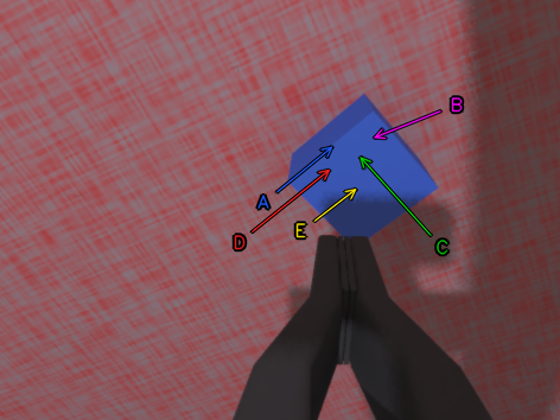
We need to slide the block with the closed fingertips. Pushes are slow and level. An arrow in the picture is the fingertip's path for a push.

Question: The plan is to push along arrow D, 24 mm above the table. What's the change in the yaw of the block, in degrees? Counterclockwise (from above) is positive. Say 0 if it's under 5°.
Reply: -26
